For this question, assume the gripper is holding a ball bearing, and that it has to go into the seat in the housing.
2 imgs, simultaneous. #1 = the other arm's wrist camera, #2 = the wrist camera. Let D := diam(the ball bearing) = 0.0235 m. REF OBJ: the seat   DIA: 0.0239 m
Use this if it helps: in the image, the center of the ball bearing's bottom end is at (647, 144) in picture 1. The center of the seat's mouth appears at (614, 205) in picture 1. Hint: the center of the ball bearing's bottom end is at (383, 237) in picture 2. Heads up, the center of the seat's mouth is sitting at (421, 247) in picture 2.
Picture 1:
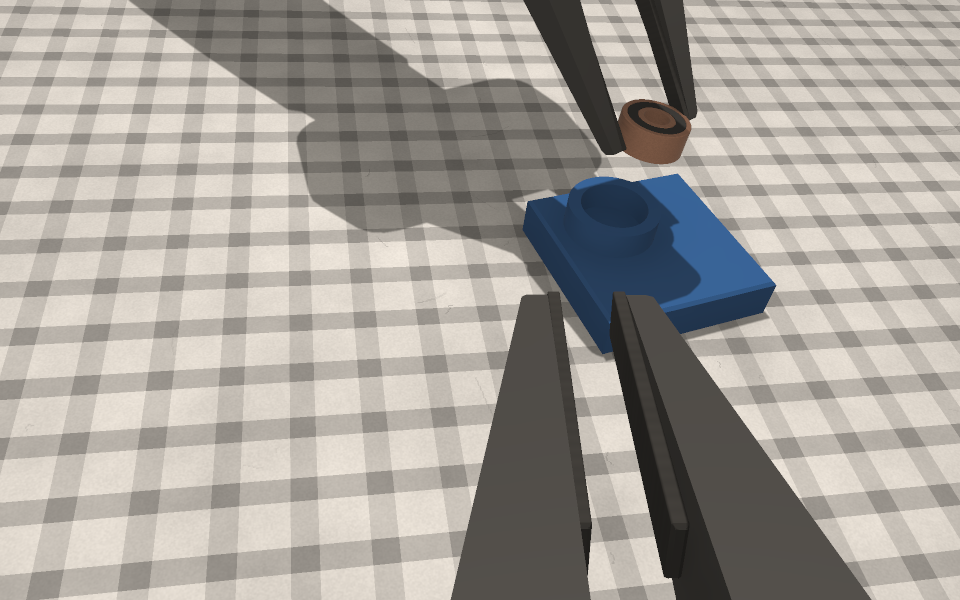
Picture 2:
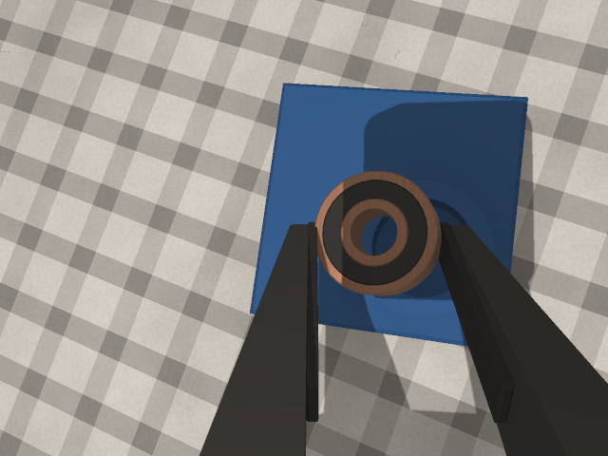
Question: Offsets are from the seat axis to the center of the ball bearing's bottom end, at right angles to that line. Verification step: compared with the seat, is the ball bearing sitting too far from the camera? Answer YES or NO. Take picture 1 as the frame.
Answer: YES
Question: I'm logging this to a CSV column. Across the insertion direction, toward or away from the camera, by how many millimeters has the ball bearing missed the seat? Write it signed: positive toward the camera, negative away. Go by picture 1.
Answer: -6
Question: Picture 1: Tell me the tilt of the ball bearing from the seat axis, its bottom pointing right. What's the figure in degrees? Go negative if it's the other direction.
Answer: -4
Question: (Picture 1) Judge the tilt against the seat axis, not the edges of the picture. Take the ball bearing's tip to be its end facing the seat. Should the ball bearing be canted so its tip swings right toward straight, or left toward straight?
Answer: Right
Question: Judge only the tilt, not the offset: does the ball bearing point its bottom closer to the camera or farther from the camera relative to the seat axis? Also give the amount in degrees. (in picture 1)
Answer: closer, 4°
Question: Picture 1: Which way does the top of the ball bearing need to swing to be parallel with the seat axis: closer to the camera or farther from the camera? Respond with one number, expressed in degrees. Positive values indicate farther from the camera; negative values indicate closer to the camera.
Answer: -4
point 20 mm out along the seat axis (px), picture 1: (627, 158)
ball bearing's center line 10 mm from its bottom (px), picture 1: (656, 118)
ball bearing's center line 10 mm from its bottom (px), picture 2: (373, 232)
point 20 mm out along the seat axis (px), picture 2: (420, 237)
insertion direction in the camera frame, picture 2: [0.21, 0.13, 0.97]
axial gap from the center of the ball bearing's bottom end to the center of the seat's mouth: 24 mm
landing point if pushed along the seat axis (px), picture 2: (390, 248)
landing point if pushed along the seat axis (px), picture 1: (631, 199)
